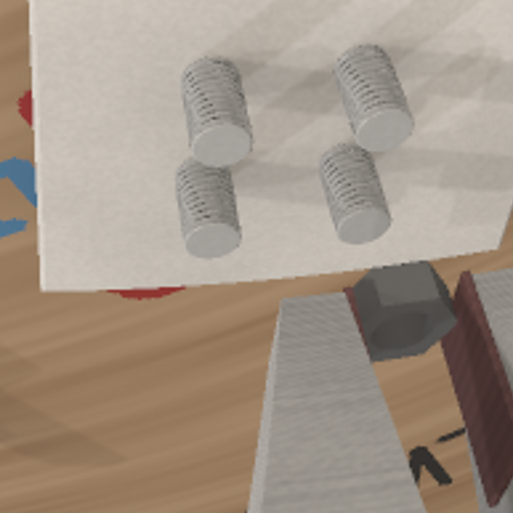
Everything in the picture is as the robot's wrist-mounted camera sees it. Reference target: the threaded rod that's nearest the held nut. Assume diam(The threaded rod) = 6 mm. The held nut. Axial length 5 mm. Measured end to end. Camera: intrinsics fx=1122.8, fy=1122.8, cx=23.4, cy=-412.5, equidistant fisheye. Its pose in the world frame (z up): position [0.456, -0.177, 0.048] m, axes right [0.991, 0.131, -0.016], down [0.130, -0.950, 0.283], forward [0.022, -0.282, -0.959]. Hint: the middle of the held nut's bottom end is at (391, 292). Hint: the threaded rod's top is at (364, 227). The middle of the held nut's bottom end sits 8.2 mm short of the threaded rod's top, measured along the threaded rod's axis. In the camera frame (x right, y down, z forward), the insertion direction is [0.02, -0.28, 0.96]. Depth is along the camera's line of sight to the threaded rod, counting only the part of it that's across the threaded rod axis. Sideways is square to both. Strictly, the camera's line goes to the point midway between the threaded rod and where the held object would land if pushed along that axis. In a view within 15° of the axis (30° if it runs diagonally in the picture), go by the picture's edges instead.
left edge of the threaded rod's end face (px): (336, 236)
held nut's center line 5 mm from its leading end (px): (402, 330)
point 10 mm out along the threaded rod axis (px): (386, 301)
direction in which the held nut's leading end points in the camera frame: [0.03, -0.28, 0.96]
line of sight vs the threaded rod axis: 52 deg
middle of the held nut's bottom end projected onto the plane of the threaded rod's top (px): (374, 232)
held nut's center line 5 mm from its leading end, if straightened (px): (403, 330)
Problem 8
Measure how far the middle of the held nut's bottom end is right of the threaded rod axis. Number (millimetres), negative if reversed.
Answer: +0.8
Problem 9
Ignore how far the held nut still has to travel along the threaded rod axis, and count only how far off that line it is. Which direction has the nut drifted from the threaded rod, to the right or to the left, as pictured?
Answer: It has drifted to the right.
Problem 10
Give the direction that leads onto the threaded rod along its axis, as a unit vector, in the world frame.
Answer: [0.00, 0.00, -1.00]
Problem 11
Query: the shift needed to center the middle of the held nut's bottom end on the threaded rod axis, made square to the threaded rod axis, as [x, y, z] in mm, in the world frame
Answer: [-1.3, 0.8, 0.0]
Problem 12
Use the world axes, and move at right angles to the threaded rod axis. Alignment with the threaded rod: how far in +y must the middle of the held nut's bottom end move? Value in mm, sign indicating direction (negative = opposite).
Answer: +0.8
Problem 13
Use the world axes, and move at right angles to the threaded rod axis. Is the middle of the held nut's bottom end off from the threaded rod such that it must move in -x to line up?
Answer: yes
